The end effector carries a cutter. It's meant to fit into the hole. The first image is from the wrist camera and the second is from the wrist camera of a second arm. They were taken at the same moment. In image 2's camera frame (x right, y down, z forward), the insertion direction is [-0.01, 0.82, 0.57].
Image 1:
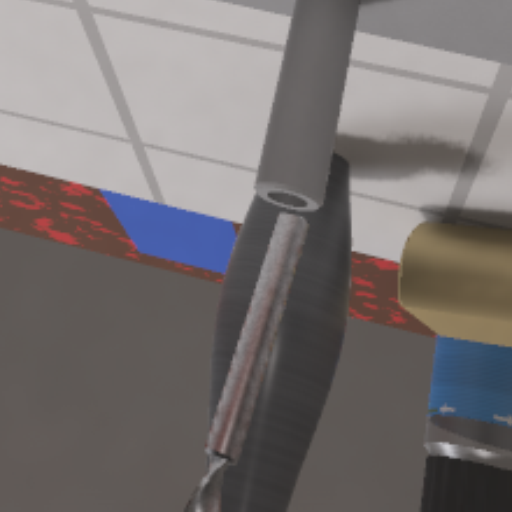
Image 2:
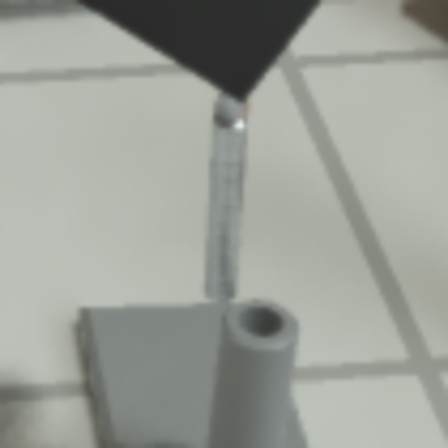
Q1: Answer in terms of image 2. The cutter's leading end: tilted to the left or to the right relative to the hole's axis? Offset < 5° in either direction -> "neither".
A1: neither

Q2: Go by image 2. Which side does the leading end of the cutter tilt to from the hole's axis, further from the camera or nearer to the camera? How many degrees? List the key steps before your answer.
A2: If it were straight, the cutter would be seen about 51° from end-on
It's seen about 44° from end-on
Its rear end leans 51 - 44 = 7° nearer to the camera, so its leading end points further from the camera
=> Further, 7°
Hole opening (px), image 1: (287, 199)
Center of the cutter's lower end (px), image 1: (294, 217)
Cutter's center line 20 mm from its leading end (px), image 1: (228, 431)
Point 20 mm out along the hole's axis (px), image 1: (244, 410)
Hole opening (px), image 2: (261, 321)
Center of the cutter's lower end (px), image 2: (220, 293)
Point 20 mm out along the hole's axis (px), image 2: (284, 149)
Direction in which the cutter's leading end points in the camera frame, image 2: [0.06, 0.76, 0.65]
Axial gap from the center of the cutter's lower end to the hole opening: 2.7 mm
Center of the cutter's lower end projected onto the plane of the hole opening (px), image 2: (217, 314)
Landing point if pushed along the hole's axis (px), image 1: (300, 191)

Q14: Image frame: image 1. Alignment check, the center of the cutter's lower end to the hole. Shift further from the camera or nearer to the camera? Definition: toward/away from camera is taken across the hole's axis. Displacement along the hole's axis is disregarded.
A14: Further

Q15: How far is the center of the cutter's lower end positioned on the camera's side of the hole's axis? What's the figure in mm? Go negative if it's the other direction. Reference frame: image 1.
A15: 3.9

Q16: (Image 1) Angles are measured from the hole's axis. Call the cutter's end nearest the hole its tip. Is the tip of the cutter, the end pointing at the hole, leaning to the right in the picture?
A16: Yes

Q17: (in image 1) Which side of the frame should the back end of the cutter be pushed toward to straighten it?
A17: Right
